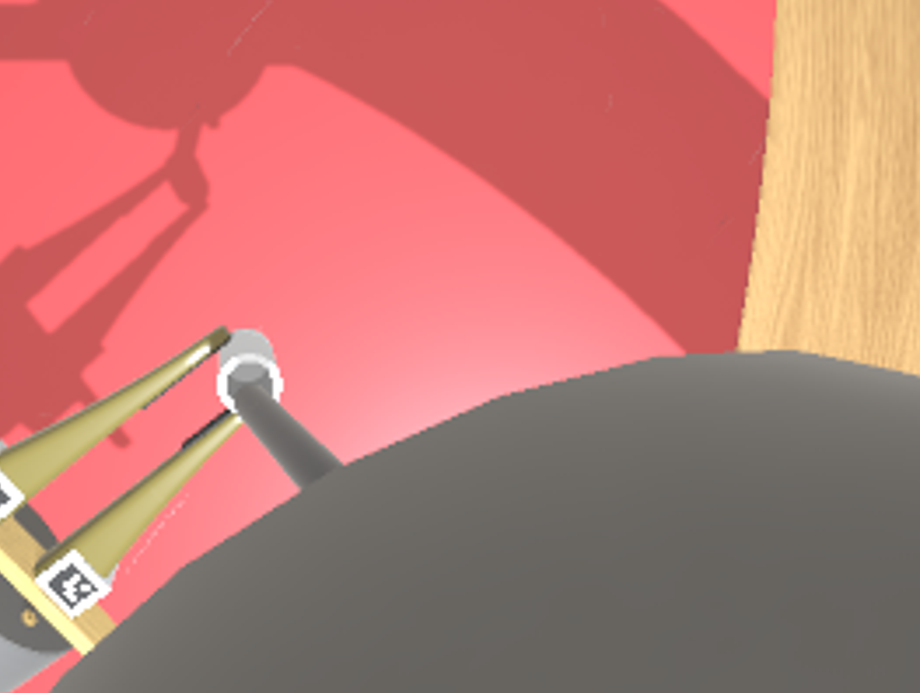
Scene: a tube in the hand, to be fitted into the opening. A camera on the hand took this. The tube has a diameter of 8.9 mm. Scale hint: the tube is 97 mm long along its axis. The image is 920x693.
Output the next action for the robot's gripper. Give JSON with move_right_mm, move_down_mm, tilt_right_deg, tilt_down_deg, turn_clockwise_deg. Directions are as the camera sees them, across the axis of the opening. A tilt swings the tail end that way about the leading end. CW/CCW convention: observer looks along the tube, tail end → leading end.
{"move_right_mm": -0.1, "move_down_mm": -2.1, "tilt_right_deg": -10, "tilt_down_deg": 2, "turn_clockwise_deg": 0}
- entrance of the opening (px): [249, 385]
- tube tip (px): [251, 402]
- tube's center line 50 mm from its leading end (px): [303, 458]
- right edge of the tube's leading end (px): [269, 401]
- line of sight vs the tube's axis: 17 deg
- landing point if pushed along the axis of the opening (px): [250, 393]
